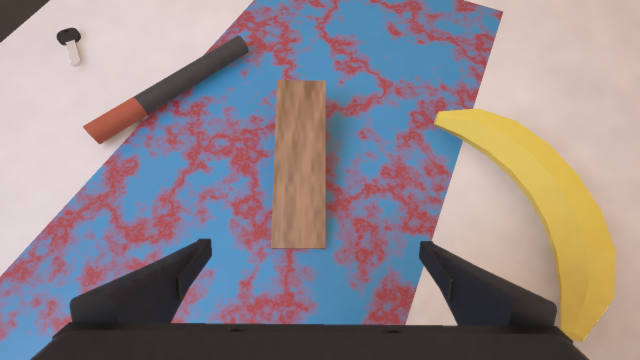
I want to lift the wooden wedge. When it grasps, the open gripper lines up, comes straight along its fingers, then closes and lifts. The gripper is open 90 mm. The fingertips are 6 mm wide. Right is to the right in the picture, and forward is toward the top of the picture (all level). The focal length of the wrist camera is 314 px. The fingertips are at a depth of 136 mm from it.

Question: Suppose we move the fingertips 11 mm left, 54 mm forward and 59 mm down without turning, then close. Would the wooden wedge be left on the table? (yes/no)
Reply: no

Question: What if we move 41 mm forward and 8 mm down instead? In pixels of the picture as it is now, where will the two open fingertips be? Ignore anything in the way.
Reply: [229, 173] and [403, 176]

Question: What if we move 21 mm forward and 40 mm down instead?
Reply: [238, 230] and [393, 232]

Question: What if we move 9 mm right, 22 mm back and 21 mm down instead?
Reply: [238, 305] and [432, 307]
